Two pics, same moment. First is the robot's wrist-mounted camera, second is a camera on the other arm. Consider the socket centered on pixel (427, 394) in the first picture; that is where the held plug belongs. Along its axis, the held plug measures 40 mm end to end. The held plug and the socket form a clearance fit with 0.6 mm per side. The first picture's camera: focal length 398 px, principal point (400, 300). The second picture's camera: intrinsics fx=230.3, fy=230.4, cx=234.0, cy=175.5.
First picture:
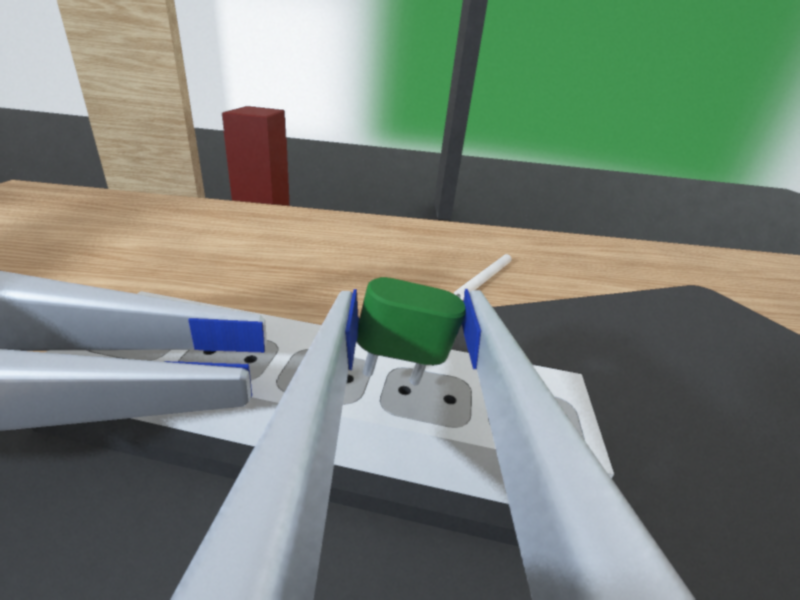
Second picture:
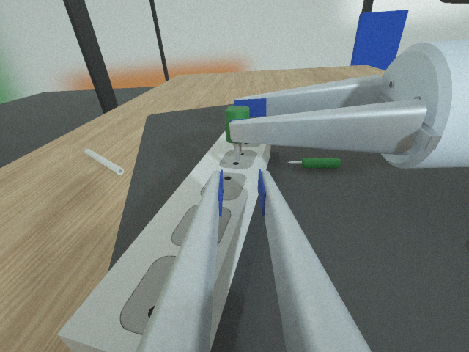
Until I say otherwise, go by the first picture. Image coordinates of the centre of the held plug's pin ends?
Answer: (391, 377)
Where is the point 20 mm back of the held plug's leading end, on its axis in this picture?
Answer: (403, 339)
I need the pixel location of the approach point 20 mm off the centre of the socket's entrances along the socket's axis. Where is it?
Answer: (433, 357)
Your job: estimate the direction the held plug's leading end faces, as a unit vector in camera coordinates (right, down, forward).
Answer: [-0.25, 0.82, 0.52]
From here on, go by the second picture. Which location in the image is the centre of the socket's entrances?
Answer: (238, 158)
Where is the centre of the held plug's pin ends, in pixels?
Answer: (238, 157)
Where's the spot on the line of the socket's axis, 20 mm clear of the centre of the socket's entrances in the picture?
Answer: (237, 138)
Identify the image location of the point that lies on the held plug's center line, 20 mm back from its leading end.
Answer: (237, 133)
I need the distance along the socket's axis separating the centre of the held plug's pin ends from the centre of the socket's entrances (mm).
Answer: 9.1
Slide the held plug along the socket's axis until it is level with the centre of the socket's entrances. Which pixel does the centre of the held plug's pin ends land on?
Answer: (238, 167)
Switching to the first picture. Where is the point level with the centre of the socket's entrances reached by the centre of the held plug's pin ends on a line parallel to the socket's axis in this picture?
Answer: (389, 394)
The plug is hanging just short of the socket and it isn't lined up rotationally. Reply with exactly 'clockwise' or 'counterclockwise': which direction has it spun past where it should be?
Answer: counterclockwise
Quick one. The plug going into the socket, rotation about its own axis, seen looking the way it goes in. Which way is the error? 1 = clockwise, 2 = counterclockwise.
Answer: 2
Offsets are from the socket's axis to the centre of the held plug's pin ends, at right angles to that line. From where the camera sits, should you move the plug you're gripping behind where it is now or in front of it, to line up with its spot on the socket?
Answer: Behind
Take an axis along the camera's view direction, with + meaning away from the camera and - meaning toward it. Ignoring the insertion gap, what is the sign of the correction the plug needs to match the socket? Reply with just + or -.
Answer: +
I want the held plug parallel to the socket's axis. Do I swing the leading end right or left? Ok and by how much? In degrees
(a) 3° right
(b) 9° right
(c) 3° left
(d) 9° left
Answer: b
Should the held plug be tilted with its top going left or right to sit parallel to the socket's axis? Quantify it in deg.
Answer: 9° left
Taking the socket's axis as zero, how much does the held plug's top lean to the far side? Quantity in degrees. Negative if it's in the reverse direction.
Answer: 0
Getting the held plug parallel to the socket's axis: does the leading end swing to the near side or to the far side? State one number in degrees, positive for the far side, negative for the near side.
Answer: 0
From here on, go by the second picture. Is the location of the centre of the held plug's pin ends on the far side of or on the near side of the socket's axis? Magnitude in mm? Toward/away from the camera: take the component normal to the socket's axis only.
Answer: 15.7 mm to the near side
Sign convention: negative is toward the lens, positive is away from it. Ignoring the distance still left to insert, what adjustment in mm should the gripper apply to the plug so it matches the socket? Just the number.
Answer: 15.7
